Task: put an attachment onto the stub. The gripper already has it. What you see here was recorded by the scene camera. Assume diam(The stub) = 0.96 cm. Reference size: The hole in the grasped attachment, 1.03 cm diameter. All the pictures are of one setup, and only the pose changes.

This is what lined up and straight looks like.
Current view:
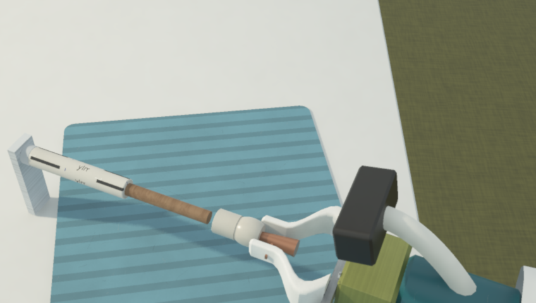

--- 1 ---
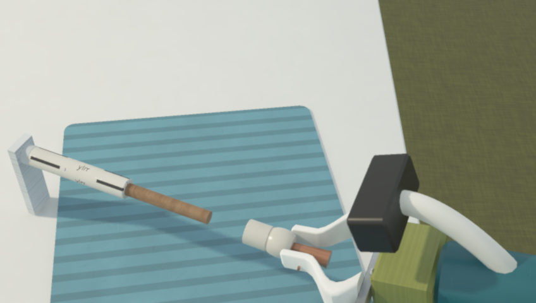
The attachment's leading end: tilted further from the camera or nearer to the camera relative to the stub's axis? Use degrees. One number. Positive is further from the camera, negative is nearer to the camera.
0
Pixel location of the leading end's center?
(247, 231)
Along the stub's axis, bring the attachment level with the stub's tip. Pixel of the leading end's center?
(209, 217)

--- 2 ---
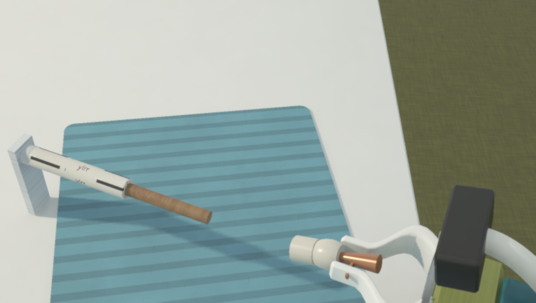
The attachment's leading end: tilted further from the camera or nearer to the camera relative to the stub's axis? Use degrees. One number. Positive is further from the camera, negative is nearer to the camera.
17
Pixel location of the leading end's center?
(295, 248)
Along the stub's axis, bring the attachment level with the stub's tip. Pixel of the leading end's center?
(209, 217)

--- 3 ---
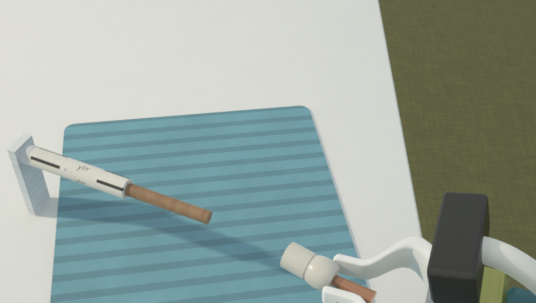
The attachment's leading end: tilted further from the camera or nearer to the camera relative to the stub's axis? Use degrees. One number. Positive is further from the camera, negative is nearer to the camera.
5
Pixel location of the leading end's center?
(287, 254)
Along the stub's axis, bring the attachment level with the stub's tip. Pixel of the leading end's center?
(194, 221)

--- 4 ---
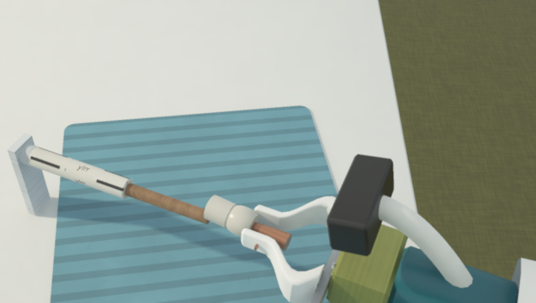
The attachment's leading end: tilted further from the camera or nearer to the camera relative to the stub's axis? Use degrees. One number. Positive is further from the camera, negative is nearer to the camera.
1
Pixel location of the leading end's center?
(210, 206)
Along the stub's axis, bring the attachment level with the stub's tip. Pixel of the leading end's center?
(208, 206)

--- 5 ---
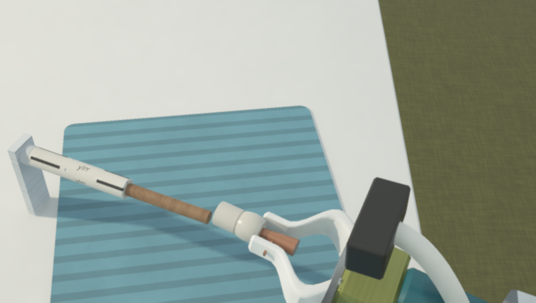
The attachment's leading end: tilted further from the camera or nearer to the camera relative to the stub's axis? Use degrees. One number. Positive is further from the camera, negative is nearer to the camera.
0
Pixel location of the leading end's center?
(218, 212)
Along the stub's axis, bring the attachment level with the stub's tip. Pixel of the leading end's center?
(210, 209)

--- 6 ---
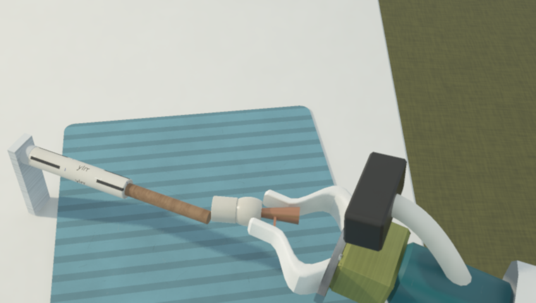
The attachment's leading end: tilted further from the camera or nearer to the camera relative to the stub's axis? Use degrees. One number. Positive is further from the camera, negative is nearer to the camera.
-11
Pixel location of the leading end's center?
(212, 208)
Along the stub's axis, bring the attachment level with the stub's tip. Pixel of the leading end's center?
(209, 207)

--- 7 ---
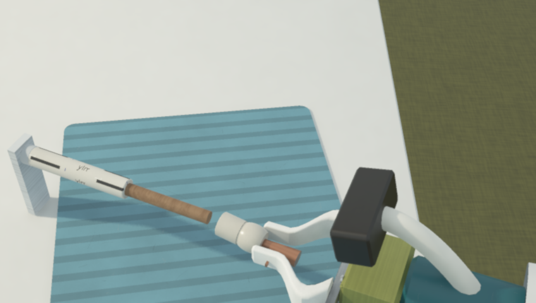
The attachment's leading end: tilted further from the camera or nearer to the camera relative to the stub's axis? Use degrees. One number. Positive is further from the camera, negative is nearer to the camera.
0
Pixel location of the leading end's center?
(220, 223)
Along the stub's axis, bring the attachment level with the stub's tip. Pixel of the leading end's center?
(209, 219)
